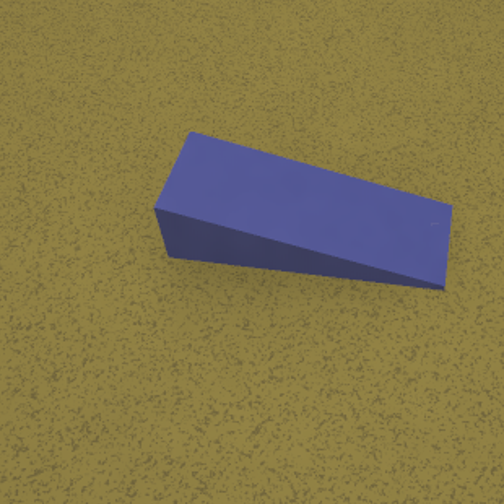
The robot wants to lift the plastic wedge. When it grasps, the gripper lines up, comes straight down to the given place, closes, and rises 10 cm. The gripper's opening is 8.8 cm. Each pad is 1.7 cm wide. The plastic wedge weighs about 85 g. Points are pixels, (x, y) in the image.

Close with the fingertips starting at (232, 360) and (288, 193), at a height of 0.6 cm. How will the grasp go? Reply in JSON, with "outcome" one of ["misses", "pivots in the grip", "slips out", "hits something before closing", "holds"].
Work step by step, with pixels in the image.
Way in: a finger hits the plastic wedge at (265, 162).
Answer: {"outcome": "hits something before closing"}
